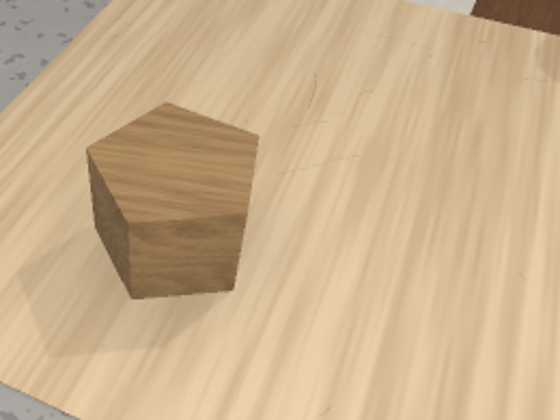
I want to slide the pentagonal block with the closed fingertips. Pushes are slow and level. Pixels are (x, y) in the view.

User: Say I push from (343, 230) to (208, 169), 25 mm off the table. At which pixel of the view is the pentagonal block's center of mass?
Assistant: (175, 203)

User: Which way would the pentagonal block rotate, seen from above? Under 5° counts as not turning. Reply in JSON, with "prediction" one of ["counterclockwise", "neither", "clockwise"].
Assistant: {"prediction": "counterclockwise"}
